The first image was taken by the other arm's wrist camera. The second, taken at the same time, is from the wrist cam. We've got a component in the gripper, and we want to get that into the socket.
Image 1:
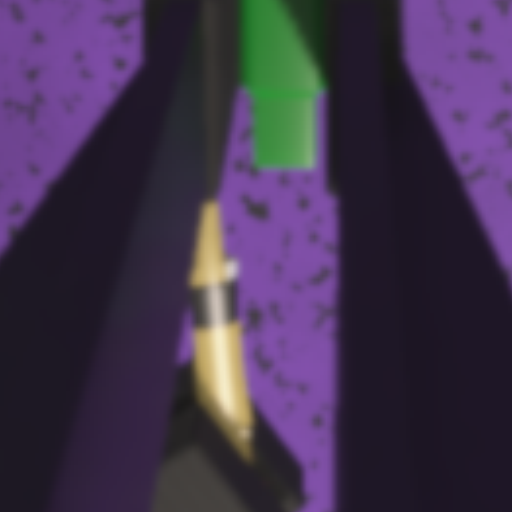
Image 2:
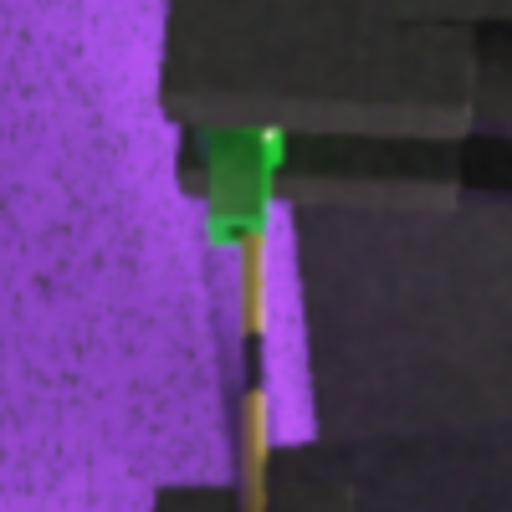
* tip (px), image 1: (204, 201)
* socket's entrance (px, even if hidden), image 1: (285, 155)
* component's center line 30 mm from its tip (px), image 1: (225, 426)
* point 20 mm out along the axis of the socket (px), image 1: (285, 306)
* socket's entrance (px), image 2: (237, 232)
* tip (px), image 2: (251, 239)
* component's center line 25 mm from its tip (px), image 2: (253, 491)
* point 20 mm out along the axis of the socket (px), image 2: (235, 414)
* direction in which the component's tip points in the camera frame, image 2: [-0.01, -0.96, 0.28]
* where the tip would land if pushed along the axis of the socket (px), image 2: (252, 193)
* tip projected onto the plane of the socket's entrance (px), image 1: (203, 162)
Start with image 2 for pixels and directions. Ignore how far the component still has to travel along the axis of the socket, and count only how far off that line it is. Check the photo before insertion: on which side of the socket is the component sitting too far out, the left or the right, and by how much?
The right, 1.4 mm
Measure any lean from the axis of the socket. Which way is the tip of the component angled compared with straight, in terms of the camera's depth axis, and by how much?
Toward the camera, 4°
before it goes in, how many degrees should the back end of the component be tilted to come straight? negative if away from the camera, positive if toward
+4°
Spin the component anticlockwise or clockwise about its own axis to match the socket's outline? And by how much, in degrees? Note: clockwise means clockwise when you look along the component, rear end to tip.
Can't tell exactly from this view: probably between 4 degrees anticlockwise and 40 degrees anticlockwise. A closer look or another angle would help.
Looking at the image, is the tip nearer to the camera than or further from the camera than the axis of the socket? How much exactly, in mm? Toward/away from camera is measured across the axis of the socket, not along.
nearer, 9.7 mm
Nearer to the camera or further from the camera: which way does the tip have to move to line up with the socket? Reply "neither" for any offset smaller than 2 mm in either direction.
further
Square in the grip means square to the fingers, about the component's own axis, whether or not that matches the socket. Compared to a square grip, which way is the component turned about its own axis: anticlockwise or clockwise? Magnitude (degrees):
Can't tell exactly from this view: somewhere between 39 degrees clockwise and 3 degrees clockwise. A closer look or another angle would help.
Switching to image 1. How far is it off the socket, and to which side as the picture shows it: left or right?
9.8 mm to the left
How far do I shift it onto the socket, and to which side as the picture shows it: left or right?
9.8 mm to the right
